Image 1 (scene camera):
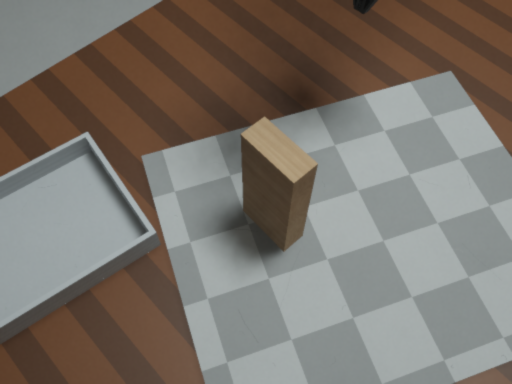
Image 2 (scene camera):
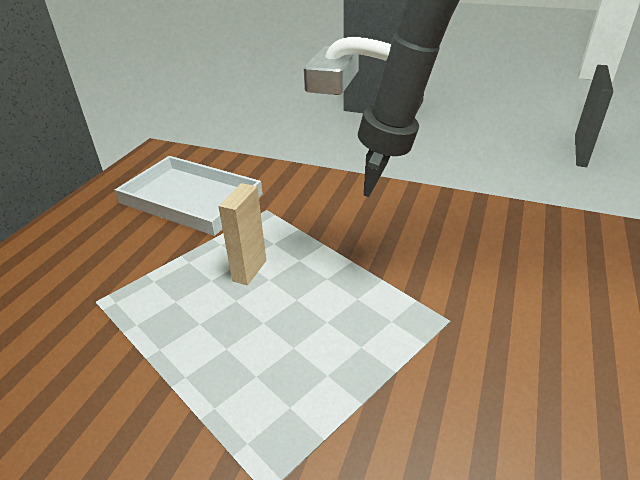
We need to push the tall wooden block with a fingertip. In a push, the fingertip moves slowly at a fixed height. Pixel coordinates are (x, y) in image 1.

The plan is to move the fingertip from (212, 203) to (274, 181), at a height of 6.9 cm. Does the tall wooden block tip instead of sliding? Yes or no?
Yes
